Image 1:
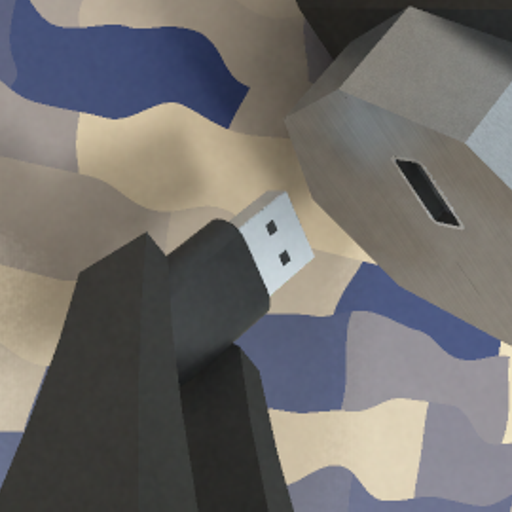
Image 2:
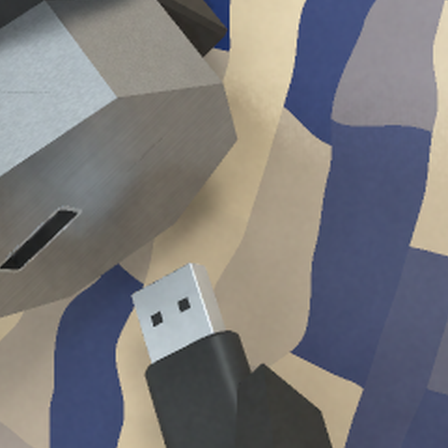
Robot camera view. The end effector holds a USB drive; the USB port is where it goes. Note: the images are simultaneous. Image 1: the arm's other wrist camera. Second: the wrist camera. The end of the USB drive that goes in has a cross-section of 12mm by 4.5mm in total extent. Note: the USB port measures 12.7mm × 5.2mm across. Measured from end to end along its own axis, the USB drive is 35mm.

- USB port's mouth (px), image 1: (427, 192)
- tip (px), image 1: (291, 222)
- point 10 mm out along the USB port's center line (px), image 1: (388, 244)
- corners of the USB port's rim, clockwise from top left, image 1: (393, 158), (419, 162), (461, 226), (435, 221)
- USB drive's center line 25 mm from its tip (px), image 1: (183, 313)
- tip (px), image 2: (167, 279)
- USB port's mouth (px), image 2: (38, 240)
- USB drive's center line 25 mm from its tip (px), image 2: (216, 434)
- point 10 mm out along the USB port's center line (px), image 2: (75, 295)
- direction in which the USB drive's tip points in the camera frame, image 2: [-0.31, -0.84, 0.45]
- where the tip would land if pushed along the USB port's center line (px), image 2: (138, 238)
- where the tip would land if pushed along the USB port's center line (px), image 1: (323, 184)
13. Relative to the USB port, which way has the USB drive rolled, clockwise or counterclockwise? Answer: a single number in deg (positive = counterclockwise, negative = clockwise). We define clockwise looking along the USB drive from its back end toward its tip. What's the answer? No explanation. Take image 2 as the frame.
3
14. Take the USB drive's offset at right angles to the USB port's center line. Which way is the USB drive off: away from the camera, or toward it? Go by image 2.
away
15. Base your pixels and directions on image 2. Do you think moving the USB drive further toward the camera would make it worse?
No
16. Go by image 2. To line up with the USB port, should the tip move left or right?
left
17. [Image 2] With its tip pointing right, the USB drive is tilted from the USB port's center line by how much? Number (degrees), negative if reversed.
17
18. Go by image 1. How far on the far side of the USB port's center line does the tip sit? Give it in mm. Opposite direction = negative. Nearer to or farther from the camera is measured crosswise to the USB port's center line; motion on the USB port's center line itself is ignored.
22.1
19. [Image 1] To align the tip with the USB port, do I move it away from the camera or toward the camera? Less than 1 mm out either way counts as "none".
toward
